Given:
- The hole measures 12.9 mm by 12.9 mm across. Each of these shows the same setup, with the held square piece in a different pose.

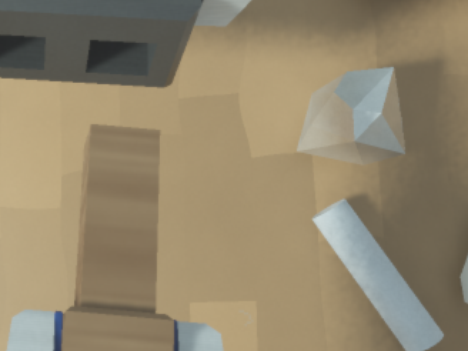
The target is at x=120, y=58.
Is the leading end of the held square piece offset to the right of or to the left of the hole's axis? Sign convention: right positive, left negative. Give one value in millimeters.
0

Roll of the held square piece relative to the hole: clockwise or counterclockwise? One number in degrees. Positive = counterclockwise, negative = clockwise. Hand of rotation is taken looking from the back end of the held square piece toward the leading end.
-2.0

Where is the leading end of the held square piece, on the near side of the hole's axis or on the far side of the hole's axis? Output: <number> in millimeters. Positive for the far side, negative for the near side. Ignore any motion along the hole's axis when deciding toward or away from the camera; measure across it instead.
-3

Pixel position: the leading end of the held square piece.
x=120, y=138

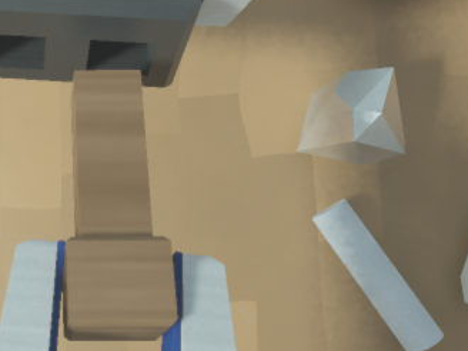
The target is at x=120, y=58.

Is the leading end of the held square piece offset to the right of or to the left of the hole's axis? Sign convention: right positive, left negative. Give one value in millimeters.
-3

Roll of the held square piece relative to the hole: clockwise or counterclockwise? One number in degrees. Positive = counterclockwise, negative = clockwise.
0.0

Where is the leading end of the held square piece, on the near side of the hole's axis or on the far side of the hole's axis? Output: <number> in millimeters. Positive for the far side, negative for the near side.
-2

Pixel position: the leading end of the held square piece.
x=104, y=85

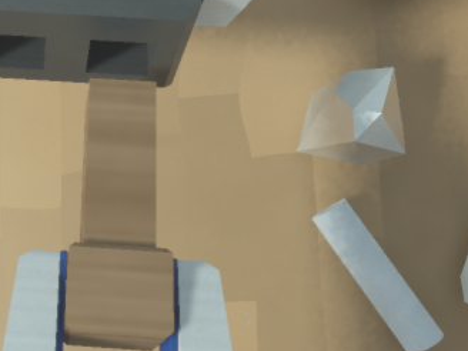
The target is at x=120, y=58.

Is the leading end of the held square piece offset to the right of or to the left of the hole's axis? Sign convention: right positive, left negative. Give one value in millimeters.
0

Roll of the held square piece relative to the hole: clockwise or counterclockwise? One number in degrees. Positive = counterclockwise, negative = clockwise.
0.0

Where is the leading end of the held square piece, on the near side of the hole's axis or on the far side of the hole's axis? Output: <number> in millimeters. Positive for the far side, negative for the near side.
0

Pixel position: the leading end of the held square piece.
x=119, y=95

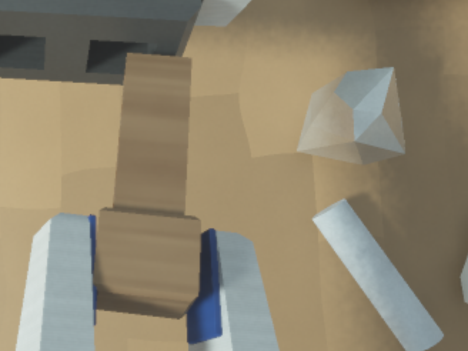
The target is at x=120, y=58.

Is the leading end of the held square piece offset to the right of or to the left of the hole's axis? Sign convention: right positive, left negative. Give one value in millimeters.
7

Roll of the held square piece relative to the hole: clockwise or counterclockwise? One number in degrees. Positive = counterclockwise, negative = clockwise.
3.4

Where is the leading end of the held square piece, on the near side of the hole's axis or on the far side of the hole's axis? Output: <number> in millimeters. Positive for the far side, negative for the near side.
2

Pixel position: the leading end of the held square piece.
x=156, y=71
